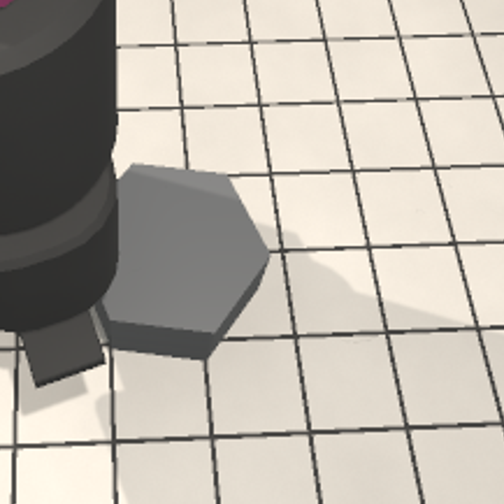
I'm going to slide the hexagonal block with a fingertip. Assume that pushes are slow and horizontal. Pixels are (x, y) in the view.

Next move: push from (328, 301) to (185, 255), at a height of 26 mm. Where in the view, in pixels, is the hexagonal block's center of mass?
(169, 261)

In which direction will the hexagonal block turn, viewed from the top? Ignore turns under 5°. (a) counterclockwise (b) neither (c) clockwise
b
